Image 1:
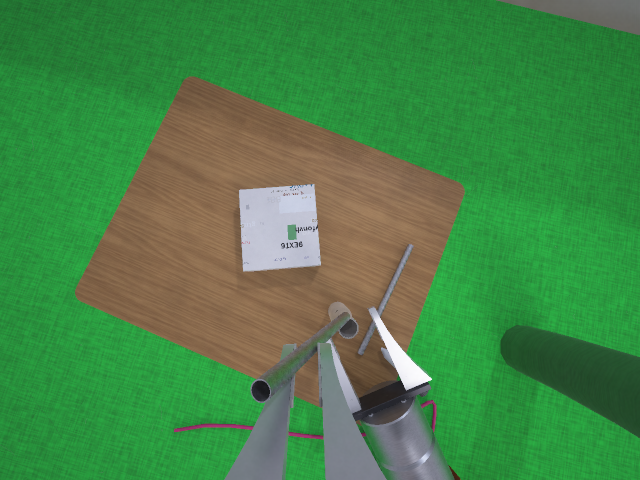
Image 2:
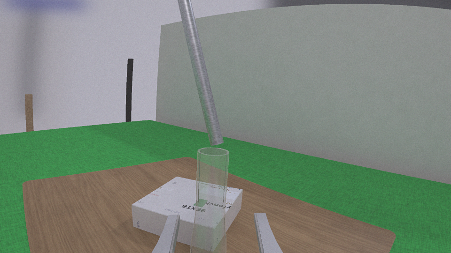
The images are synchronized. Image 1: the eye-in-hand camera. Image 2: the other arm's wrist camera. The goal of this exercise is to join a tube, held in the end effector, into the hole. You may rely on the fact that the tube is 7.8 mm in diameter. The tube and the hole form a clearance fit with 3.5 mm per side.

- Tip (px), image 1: [345, 316]
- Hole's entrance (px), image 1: [348, 328]
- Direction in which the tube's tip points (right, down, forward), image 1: [0.29, 0.08, 0.95]
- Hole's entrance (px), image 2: [213, 151]
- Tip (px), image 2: [217, 143]
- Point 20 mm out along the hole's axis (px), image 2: [215, 114]
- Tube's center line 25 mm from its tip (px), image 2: [207, 101]
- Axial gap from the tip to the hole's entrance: 2.1 mm
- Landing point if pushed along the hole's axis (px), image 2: [216, 147]
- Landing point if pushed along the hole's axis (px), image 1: [345, 316]
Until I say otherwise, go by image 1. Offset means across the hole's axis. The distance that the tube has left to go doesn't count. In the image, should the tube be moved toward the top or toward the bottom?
Bottom
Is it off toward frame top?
Yes
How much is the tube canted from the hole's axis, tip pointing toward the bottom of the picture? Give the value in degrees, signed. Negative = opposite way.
-2
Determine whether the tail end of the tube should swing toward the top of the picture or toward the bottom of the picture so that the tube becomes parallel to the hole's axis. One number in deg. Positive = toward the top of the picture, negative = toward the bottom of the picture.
2
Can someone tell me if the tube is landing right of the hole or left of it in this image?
It's landing left of it.
